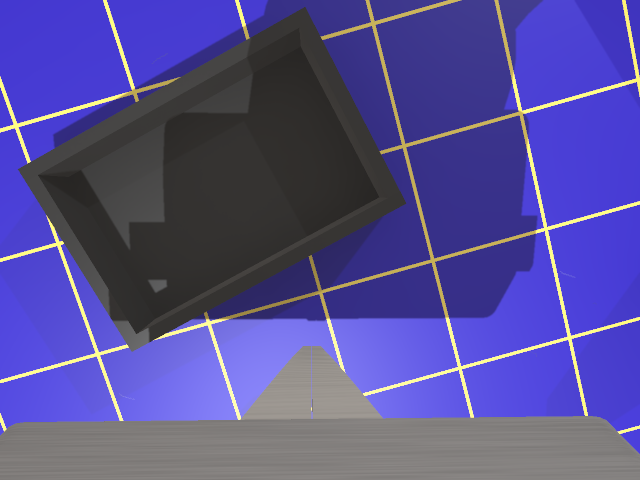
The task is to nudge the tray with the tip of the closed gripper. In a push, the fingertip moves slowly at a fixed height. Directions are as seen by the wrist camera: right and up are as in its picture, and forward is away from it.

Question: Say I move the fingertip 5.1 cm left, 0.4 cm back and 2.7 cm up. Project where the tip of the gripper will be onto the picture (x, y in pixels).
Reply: [140, 264]

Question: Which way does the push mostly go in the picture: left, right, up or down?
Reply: left

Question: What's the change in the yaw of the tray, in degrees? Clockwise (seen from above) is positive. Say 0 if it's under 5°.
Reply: 24

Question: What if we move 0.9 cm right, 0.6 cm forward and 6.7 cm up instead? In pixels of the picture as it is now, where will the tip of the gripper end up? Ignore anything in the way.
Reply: [340, 140]

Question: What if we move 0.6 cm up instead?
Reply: [311, 332]

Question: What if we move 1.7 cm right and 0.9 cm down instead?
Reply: [366, 380]
